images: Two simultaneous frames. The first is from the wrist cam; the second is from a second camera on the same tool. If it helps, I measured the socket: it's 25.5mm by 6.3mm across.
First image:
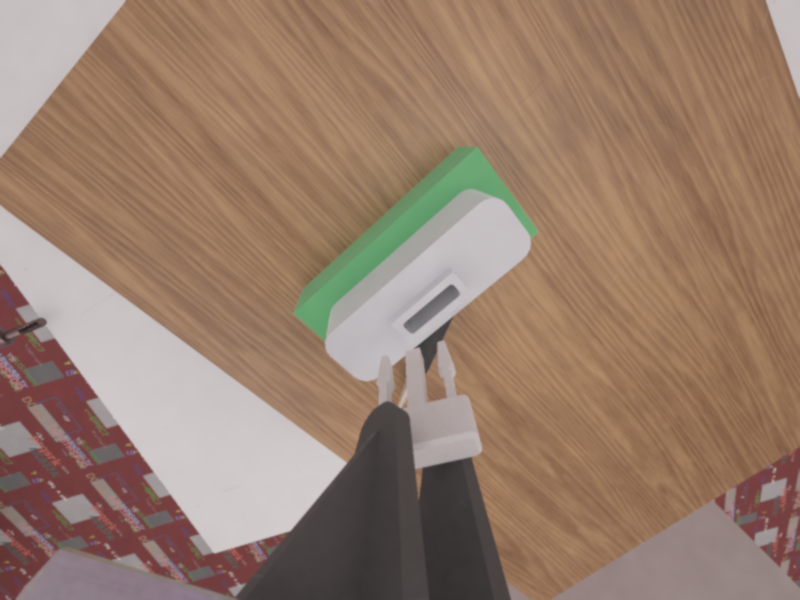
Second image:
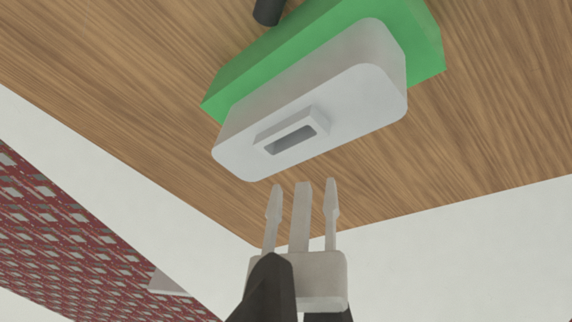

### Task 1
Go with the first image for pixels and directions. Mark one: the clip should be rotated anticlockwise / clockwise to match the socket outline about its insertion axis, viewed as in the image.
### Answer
anticlockwise
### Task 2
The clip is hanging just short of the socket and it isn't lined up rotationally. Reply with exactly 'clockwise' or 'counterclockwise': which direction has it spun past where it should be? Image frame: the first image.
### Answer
clockwise
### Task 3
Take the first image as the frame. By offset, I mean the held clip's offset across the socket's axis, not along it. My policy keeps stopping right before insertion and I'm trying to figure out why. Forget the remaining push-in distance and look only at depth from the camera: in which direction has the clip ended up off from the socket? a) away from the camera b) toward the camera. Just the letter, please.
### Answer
a
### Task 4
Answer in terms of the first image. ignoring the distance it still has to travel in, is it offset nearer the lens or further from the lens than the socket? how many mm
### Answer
further from the lens, 1.7 mm
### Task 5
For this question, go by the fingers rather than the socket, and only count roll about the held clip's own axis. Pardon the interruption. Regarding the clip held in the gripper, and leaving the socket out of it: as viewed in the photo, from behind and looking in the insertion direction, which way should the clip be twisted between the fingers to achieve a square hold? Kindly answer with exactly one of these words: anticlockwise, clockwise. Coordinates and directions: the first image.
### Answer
anticlockwise
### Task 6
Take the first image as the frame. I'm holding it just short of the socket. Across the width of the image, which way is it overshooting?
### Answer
To the left.
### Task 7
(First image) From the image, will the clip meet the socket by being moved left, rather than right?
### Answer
No
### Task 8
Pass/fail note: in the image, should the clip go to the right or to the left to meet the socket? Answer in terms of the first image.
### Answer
To the right
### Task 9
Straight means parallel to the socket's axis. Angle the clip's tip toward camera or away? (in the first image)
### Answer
away
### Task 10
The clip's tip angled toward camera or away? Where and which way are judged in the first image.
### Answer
toward
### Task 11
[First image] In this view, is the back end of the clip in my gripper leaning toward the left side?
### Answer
Yes
